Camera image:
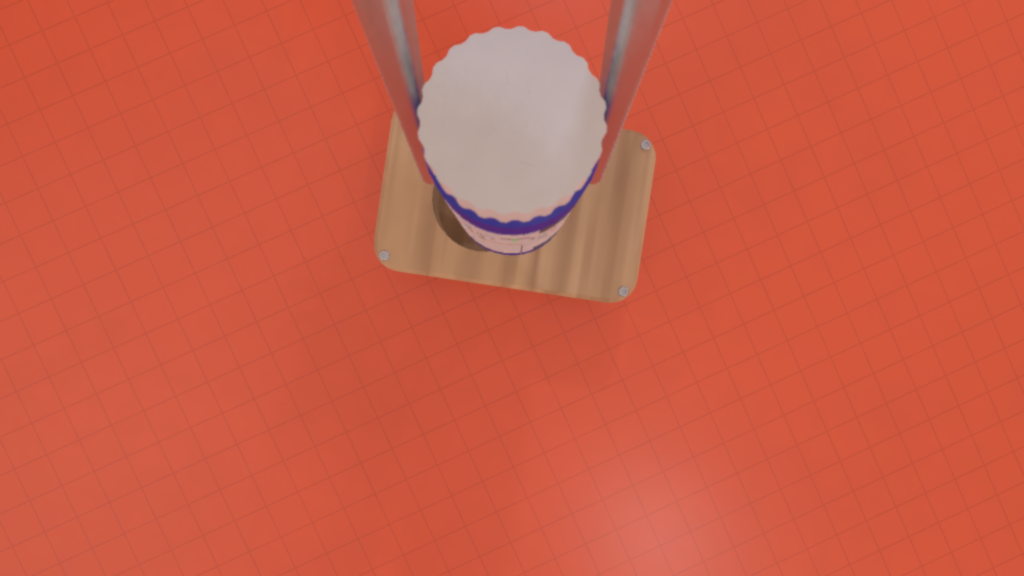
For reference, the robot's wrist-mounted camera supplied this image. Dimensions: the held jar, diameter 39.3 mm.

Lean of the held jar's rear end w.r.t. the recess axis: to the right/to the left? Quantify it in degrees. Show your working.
Lower end at (512, 200)
50 mm back along its center line: (512, 171)
If it were straight, that would be at (518, 177)
The difference has a component of 6.7 px to the left
At about 3.65 px/mm, that's 6.7 / 3.65 = 1.8 mm
Its rear end leans asin(1.8 / 50) = 2° that way, so its lower end points to the right
=> left, 2°

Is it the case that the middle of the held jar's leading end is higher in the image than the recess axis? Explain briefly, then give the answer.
Lower end at (512, 200), recess at (484, 199)
Gap along the axis ≈ 30.0 mm
Pushed straight in, it lands at (509, 209)
Its miss has a component of 10.5 px toward the bottom of the picture
Scale that way ≈ 2.49 px/mm
Offset = 10.5 / 2.49 = 4.2 mm
=> no

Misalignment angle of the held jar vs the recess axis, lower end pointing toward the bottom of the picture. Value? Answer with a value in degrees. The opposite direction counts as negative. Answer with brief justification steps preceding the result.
Lower end at (512, 200)
50 mm back along its center line: (512, 171)
If it were straight, that would be at (518, 177)
The difference has a component of 6.8 px toward the top of the picture
At about 3.66 px/mm, that's 6.8 / 3.66 = 1.9 mm
Its rear end leans asin(1.9 / 50) = 2° that way, so its lower end points toward the bottom of the picture
=> 2
